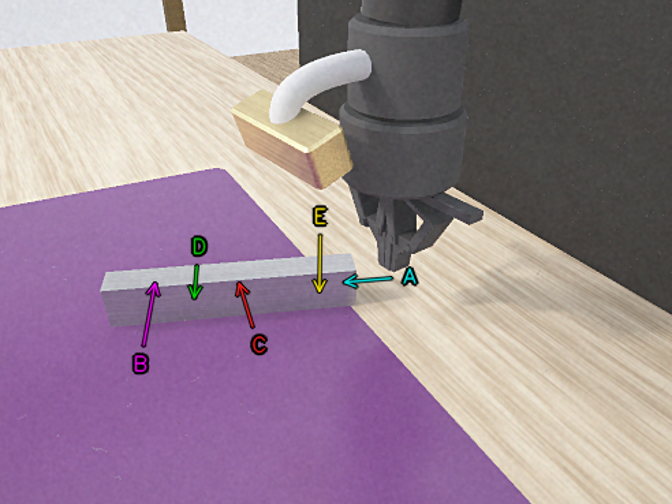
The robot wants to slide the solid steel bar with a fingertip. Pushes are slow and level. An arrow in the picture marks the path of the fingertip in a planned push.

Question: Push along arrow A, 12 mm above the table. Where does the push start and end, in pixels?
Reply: From [391, 278] to [344, 282]

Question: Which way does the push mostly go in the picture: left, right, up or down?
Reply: left

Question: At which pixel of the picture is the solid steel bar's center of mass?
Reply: [234, 289]

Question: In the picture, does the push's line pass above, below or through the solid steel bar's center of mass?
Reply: Through it

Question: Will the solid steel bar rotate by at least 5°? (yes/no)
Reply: no
